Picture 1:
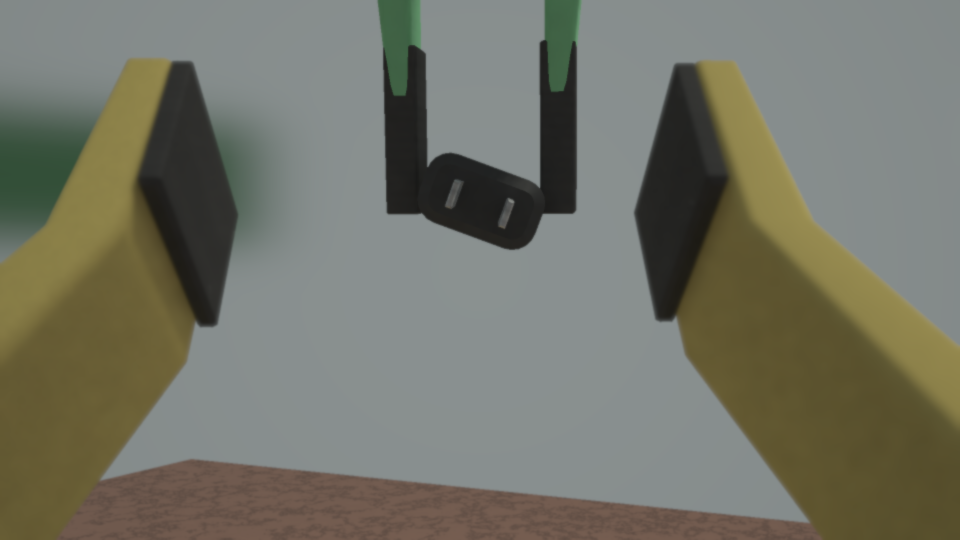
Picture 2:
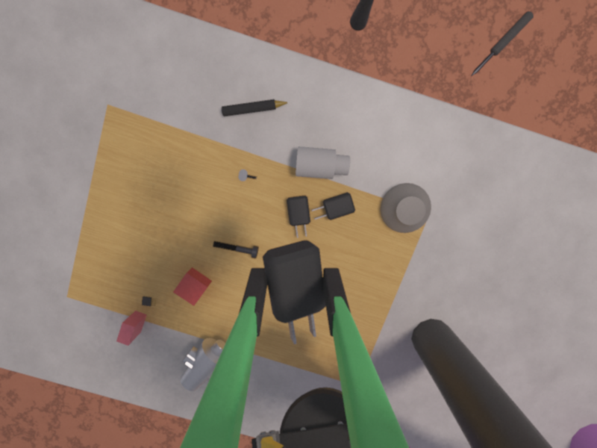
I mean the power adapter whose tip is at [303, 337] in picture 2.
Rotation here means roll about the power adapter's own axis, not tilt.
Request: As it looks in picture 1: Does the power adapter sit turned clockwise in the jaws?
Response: Yes
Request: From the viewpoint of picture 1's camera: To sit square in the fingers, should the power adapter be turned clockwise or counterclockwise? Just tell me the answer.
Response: Counterclockwise
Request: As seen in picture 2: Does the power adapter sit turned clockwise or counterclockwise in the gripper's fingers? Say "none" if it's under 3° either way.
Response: Counterclockwise
